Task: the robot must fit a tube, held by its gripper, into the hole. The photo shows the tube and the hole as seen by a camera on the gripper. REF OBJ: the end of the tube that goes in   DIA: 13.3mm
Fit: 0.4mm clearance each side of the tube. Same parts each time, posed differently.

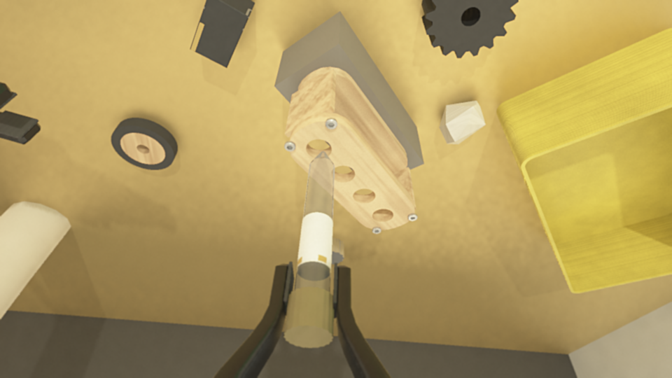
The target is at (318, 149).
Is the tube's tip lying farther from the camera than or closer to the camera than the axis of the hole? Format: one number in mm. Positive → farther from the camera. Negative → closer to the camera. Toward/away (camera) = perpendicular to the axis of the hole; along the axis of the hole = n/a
+0.6
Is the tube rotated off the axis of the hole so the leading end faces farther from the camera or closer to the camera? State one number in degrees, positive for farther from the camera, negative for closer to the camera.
+5
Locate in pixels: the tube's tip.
(323, 153)
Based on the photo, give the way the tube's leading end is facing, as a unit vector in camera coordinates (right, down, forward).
[0.02, -0.68, 0.73]

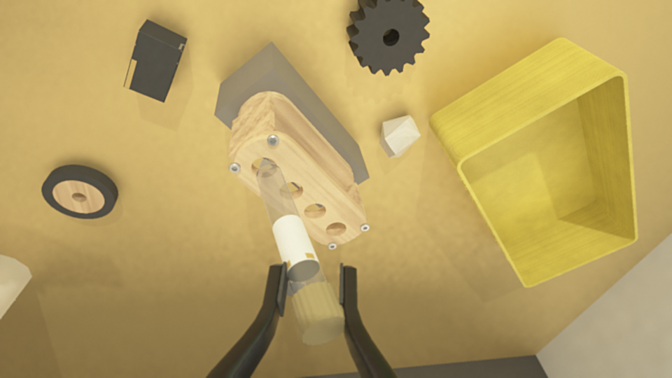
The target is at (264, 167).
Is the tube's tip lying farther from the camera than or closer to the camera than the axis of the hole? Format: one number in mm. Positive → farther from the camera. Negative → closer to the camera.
-6.4
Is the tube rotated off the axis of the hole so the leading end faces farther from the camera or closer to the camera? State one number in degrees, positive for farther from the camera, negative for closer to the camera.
+2
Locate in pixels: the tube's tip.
(264, 161)
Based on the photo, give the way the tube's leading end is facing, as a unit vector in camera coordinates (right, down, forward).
[-0.34, -0.62, 0.71]

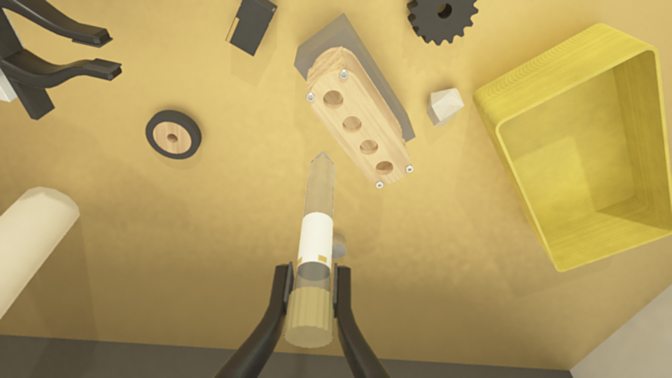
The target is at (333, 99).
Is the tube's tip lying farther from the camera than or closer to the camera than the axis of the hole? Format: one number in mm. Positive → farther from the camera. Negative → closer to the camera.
0.0
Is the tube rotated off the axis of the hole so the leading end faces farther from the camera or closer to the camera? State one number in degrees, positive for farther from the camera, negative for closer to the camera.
-4
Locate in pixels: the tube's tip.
(323, 153)
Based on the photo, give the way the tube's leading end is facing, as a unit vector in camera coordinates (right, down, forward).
[0.02, -0.68, 0.73]

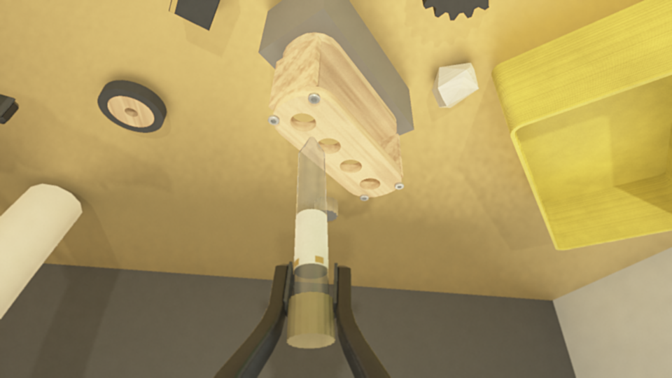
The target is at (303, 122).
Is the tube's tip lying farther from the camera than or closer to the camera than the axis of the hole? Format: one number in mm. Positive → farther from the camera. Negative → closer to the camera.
-1.0
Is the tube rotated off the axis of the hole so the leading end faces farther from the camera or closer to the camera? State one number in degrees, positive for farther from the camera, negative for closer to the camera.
+6
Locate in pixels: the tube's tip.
(311, 138)
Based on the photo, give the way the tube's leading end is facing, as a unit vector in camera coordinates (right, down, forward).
[-0.04, -0.77, 0.64]

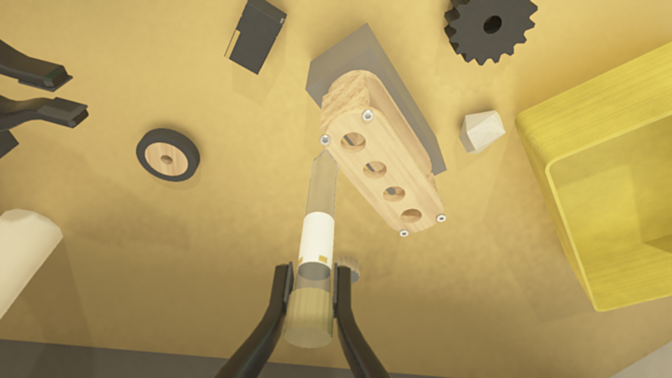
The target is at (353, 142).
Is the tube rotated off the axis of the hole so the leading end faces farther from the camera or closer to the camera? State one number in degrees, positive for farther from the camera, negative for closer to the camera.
-2
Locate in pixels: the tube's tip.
(325, 151)
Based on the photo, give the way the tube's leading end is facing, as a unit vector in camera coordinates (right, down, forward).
[0.04, -0.69, 0.72]

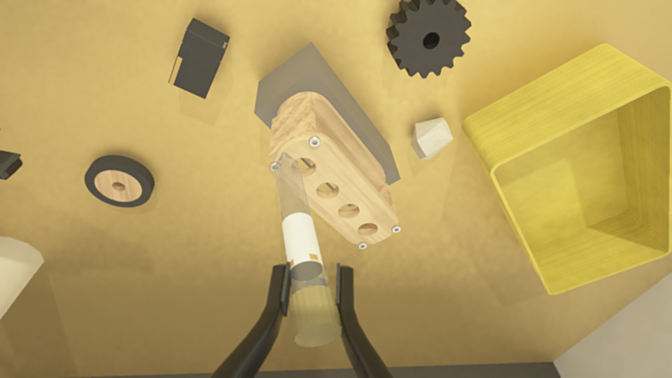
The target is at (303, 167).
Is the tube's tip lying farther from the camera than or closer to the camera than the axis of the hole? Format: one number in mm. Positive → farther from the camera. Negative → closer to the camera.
-11.0
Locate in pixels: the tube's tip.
(284, 154)
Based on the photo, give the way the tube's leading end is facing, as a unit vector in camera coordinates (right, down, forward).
[-0.22, -0.67, 0.71]

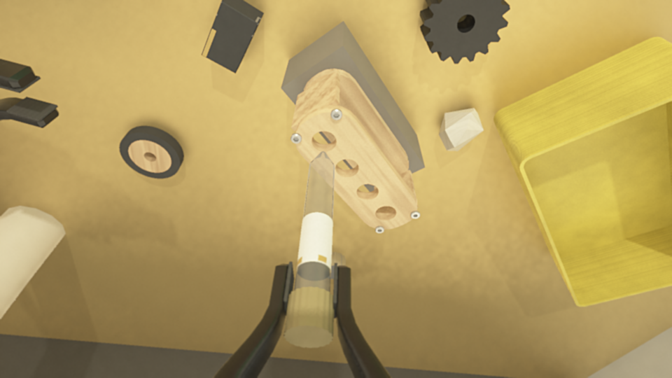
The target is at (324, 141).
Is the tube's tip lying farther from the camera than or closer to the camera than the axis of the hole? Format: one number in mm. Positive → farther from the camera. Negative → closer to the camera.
0.0
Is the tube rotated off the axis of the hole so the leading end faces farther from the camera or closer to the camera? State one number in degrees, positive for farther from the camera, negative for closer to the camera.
0
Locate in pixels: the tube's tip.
(323, 153)
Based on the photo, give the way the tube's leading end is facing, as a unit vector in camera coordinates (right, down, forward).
[0.02, -0.68, 0.73]

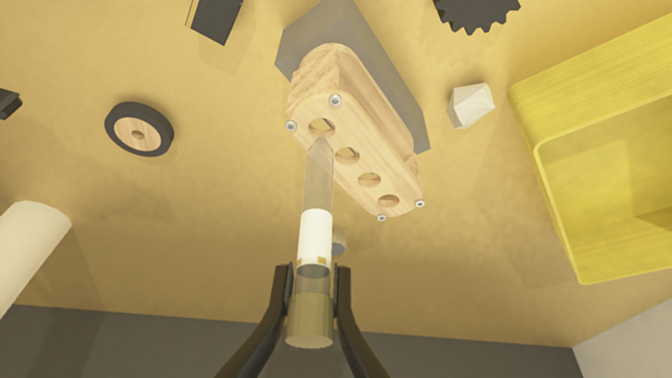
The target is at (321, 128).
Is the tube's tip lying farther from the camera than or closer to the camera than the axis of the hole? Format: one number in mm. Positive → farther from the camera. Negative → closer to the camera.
+4.6
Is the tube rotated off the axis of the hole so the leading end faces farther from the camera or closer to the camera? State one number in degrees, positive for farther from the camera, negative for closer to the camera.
-2
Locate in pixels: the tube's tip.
(321, 137)
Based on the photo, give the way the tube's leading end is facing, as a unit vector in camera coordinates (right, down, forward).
[0.02, -0.78, 0.62]
